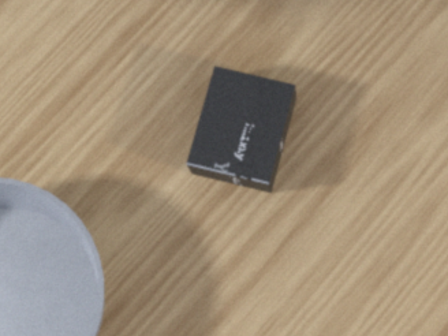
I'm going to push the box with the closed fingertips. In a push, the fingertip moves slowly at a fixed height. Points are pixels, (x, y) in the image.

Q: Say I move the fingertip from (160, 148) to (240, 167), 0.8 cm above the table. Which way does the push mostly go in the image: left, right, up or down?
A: right

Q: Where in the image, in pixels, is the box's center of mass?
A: (243, 129)

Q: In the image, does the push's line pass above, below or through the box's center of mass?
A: Below it

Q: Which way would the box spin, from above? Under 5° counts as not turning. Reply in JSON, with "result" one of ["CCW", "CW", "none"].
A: {"result": "CCW"}
